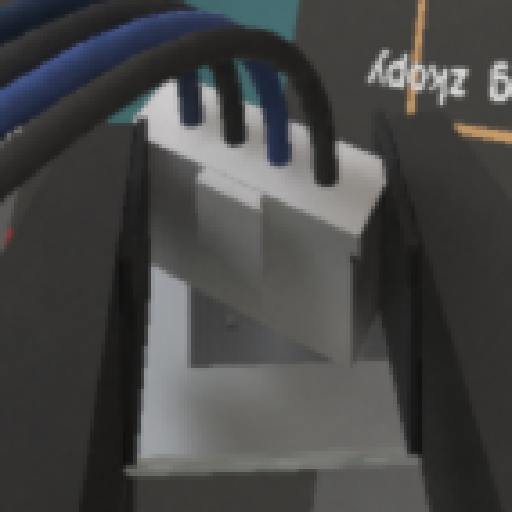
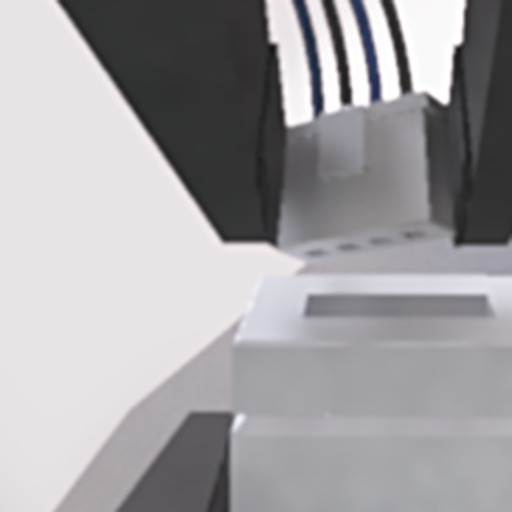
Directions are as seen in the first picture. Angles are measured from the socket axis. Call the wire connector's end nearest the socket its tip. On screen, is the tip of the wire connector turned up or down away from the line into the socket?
down

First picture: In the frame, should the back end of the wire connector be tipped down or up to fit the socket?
down

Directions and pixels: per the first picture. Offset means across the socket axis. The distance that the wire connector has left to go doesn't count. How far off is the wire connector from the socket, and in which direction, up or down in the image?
1.5 mm up

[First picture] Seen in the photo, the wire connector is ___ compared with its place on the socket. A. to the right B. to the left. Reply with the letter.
B

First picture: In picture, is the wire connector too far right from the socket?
No

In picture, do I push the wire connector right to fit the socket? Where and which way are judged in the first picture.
Yes

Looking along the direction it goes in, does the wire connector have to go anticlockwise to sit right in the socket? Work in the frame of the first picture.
Yes

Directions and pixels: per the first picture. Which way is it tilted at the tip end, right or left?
right

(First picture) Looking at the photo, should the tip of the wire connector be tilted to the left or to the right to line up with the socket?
To the left.

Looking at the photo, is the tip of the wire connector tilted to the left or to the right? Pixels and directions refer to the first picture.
To the right.

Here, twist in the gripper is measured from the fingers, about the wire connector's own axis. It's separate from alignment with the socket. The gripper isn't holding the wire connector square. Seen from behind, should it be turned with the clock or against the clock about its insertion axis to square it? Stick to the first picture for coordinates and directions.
It should be turned against the clock.
